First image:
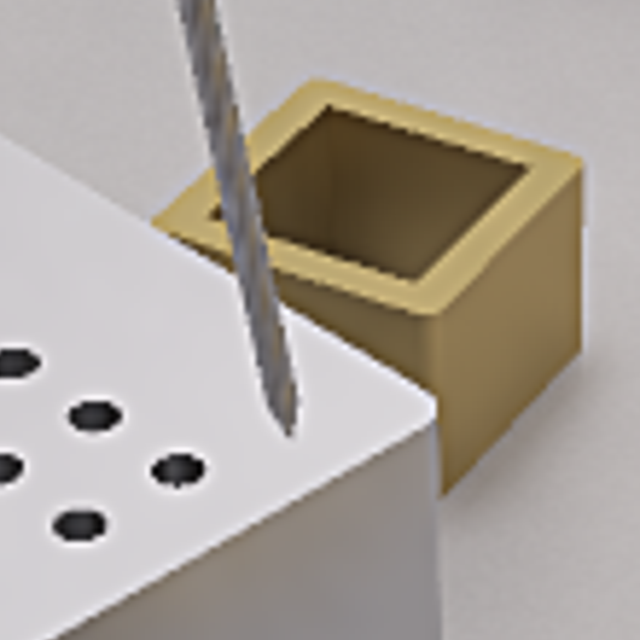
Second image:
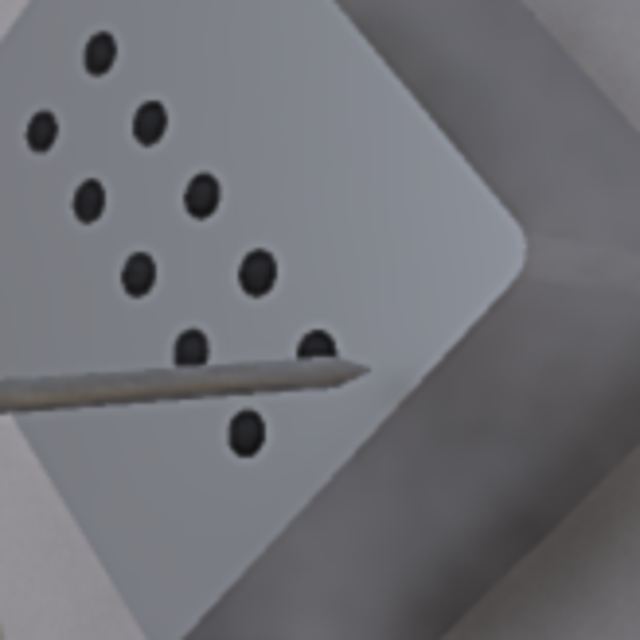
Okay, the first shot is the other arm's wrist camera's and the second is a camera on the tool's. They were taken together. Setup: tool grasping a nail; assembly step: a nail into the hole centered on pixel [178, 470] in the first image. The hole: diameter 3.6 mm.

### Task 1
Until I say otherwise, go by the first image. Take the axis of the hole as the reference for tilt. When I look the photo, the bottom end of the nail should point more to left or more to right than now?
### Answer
left

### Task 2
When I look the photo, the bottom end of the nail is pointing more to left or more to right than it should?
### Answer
right

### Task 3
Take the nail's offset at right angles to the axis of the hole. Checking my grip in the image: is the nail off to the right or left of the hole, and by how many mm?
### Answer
Right, 7.2 mm

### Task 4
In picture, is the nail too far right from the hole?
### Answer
Yes

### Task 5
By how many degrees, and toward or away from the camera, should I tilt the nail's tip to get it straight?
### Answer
7 degrees, toward the camera.

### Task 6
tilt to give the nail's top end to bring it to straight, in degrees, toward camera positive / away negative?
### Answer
-7°

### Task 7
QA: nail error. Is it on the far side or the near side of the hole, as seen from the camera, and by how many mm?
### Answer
Near side, 1.9 mm
